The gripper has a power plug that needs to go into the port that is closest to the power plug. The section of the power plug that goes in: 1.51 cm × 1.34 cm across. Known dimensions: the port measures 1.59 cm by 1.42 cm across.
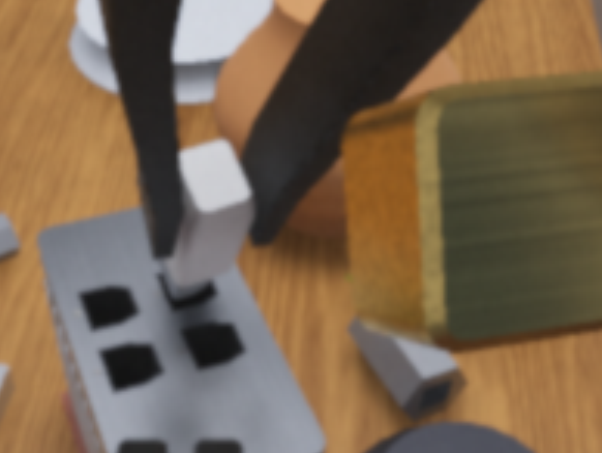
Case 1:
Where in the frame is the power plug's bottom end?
(184, 271)

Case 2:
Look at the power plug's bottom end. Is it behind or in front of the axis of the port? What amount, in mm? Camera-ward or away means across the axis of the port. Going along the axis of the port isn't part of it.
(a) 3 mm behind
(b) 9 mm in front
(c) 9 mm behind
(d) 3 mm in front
a

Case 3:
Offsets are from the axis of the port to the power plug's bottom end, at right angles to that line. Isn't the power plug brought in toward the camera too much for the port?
No

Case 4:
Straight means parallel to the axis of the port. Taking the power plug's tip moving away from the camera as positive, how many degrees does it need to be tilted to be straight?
-26°

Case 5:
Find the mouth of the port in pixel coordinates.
(188, 286)

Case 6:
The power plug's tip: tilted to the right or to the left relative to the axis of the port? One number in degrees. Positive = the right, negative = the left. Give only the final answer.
-9

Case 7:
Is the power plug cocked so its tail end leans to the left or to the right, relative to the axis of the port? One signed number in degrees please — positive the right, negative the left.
9

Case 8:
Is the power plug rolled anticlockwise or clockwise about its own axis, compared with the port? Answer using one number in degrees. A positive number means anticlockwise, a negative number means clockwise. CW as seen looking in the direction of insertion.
6

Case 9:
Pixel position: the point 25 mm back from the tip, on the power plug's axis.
(195, 235)

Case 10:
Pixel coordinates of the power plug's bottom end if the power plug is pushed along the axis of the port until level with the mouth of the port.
(185, 279)

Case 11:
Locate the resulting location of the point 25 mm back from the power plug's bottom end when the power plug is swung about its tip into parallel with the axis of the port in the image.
(180, 203)

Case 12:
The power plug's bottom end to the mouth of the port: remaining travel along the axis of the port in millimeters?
4 mm
